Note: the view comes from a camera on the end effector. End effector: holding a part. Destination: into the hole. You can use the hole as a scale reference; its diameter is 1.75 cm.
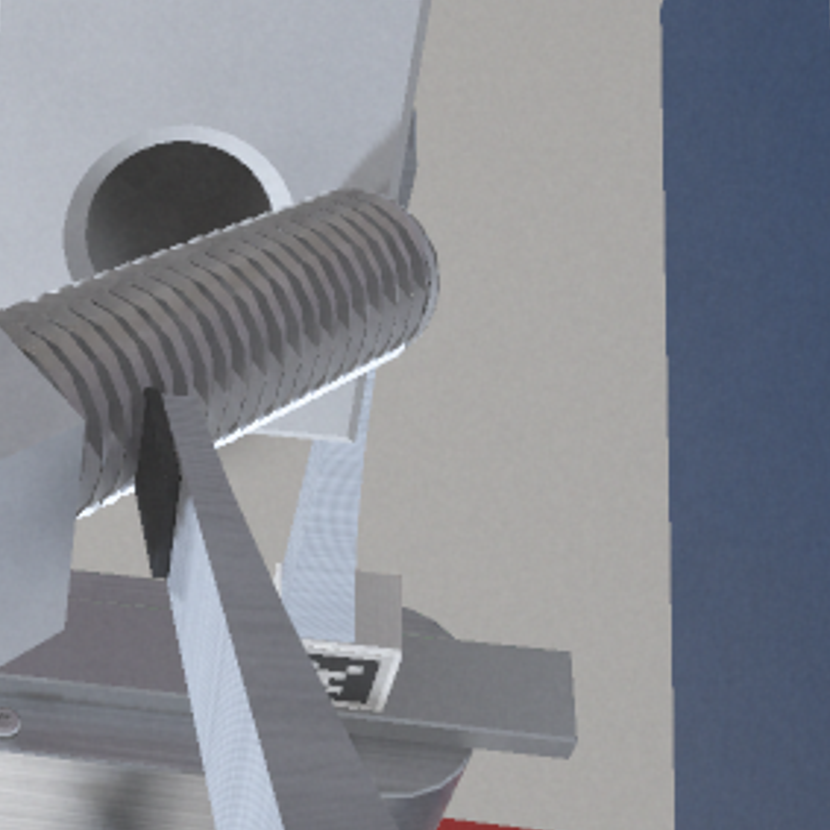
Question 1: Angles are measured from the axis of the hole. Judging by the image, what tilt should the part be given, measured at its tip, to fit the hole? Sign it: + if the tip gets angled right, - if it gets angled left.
-32°
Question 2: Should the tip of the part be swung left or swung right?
It should be swung left.
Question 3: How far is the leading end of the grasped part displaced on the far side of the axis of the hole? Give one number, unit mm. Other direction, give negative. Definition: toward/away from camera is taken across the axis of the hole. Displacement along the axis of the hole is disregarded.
+3.5
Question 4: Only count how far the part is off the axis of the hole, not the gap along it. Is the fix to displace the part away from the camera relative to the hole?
No
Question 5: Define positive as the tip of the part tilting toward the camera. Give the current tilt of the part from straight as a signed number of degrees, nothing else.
-9
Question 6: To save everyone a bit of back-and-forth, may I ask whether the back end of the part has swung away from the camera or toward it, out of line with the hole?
Toward
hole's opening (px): [179, 239]
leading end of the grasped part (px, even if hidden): [360, 274]
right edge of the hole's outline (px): [275, 226]
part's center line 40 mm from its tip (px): [90, 391]
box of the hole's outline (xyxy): [84, 146, 275, 327]
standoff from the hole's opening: 6.3 mm
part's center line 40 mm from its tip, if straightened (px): [408, 464]
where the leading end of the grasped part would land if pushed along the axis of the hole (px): [354, 252]
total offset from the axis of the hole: 15.9 mm
